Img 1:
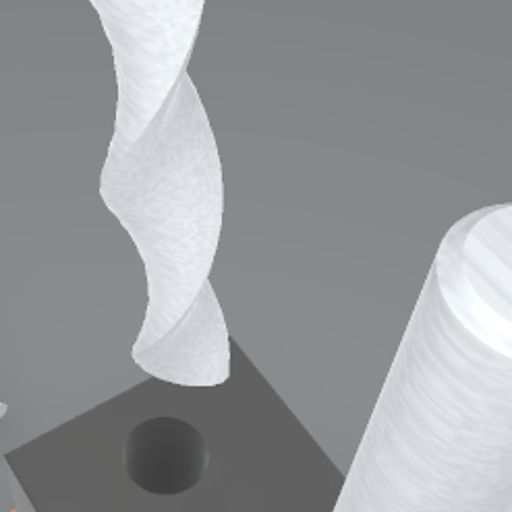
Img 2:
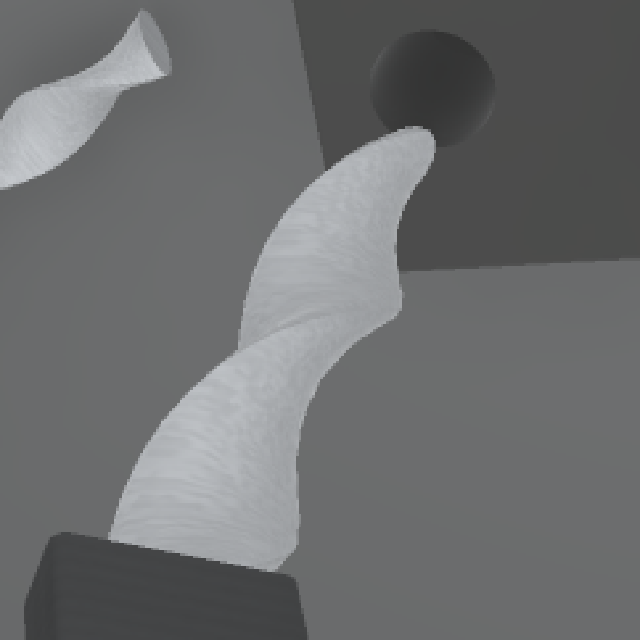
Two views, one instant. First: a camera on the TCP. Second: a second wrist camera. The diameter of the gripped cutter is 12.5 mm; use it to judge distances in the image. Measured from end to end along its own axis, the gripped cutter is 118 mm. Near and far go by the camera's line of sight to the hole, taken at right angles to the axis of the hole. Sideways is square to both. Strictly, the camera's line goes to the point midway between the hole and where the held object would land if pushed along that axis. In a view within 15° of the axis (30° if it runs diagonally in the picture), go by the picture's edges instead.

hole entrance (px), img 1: (165,454)
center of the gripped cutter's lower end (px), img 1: (182,365)
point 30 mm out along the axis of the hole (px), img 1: (171,347)
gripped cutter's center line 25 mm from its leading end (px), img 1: (168,247)
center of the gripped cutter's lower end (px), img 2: (386,173)
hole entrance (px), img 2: (431,89)
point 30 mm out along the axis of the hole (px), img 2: (368,203)
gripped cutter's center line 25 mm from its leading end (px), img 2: (312,317)
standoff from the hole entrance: 26 mm
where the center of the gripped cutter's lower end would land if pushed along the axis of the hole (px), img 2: (439,78)
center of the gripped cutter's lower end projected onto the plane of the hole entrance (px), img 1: (175,456)
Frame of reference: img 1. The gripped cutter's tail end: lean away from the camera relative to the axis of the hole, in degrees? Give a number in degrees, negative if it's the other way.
-1
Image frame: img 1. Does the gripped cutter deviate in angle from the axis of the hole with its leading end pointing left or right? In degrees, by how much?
6 degrees right
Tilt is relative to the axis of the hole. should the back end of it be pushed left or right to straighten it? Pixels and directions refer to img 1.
right
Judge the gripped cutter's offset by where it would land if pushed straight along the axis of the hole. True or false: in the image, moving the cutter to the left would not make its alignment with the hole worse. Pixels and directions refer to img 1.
True
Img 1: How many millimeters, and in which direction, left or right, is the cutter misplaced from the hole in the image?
2 mm, right
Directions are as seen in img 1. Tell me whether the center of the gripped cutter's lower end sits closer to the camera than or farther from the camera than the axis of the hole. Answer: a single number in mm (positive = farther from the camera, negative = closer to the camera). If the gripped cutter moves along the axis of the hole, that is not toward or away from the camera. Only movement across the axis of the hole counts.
0
